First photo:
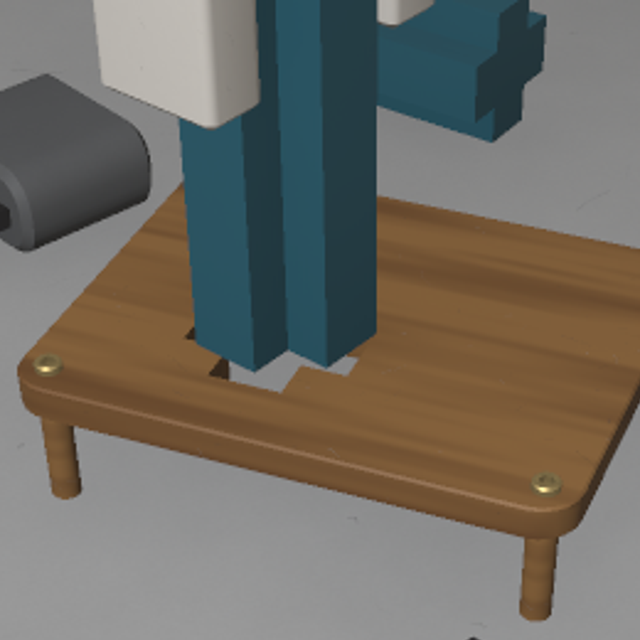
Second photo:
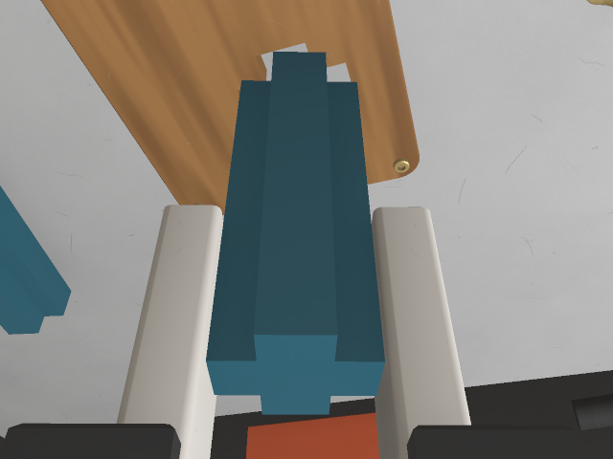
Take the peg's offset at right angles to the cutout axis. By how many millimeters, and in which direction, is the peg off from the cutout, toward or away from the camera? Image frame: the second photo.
1.4 mm toward the camera
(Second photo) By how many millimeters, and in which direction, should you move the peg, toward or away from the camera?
1.4 mm away from the camera
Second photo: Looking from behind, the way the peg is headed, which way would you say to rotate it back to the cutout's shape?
Counterclockwise.
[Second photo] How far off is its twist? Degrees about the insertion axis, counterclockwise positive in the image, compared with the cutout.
-18
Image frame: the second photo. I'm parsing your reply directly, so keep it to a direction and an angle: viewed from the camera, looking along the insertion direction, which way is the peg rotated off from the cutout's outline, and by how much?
clockwise 18°
